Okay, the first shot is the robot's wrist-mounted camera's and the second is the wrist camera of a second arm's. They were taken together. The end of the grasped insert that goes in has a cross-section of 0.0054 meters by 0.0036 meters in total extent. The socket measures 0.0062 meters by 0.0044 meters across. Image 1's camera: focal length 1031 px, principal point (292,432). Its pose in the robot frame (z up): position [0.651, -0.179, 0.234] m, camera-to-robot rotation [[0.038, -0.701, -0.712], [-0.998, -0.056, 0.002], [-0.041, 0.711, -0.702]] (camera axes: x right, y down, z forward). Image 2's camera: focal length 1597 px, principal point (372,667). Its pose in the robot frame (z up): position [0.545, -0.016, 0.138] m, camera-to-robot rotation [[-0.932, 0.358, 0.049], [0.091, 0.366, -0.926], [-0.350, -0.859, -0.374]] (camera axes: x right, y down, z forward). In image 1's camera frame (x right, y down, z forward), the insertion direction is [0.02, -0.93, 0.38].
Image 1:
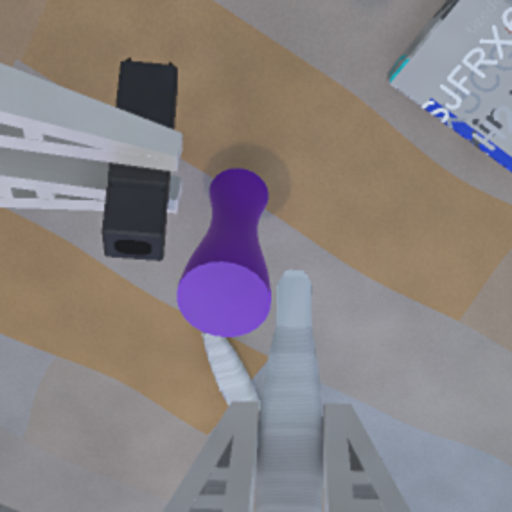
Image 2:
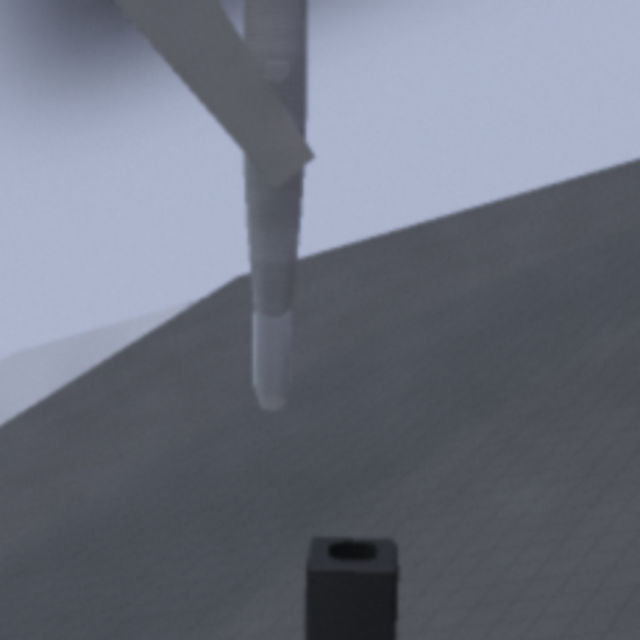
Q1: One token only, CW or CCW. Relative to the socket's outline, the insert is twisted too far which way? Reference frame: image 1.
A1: CCW
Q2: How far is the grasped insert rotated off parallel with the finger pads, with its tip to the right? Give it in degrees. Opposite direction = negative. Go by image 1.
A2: 0
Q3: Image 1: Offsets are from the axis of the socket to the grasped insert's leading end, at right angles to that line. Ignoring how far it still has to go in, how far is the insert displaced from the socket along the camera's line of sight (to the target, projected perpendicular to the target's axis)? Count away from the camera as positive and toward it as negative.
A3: -8.7 mm
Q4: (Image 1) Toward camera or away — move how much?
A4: 8.7 mm away from the camera.
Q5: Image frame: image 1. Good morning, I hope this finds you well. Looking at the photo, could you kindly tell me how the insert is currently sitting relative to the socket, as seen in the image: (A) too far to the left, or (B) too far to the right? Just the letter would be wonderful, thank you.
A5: B
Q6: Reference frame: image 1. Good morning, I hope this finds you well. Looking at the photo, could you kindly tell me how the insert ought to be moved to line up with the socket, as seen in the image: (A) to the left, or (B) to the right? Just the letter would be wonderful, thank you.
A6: A
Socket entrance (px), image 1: (133,247)
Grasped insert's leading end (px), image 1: (295,273)
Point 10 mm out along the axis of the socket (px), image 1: (127,301)
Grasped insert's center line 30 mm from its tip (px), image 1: (290,454)
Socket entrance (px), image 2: (352,551)
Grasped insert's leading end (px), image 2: (271,406)
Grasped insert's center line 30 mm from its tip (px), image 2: (274,96)
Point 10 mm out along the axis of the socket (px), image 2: (355,440)
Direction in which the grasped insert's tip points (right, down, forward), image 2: [-0.03, 0.94, 0.34]
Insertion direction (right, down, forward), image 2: [-0.03, 0.94, 0.34]
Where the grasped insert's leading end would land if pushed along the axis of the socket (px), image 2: (270,481)
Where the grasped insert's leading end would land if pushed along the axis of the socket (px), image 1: (296,230)
